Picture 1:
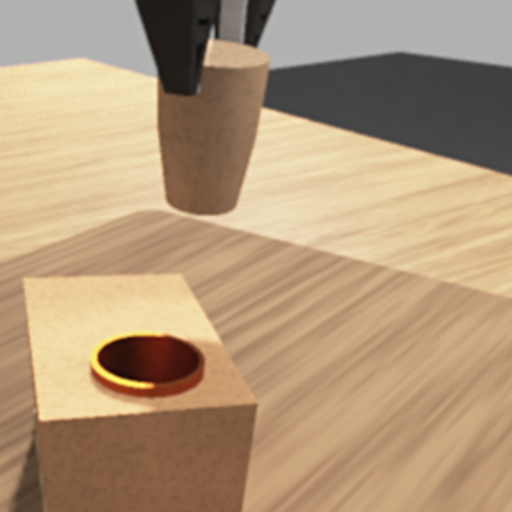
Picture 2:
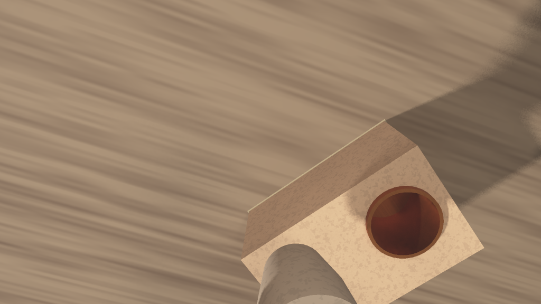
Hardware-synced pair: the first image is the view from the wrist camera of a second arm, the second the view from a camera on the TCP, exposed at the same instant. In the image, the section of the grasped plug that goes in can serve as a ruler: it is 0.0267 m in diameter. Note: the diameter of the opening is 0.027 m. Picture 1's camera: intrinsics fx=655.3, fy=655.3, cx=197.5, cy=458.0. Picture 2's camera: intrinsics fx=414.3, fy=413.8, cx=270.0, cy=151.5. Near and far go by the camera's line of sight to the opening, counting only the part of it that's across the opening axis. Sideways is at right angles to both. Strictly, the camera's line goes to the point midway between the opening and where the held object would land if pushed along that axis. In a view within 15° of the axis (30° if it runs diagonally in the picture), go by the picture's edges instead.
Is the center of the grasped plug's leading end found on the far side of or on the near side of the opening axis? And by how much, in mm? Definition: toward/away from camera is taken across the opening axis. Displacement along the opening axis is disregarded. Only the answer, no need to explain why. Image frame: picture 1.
far side, 43.0 mm

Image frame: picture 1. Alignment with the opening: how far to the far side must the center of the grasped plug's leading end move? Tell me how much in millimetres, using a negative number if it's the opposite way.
-43.0

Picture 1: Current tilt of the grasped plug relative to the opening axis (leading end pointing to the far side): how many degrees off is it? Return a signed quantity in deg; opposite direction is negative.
+6
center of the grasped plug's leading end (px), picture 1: (201, 201)
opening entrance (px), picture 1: (148, 357)
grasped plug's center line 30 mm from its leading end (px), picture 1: (211, 84)
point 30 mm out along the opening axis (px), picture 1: (151, 242)
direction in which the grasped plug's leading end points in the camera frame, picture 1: [-0.08, 0.73, 0.68]
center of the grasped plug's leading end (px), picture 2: (294, 272)
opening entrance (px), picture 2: (405, 224)
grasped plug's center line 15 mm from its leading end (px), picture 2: (301, 297)
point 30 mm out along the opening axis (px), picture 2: (432, 263)
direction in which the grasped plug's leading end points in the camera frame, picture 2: [-0.08, -0.21, 0.97]
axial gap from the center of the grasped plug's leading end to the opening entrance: 28.3 mm
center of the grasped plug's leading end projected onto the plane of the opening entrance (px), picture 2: (291, 234)
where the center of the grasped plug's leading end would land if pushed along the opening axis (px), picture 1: (194, 294)
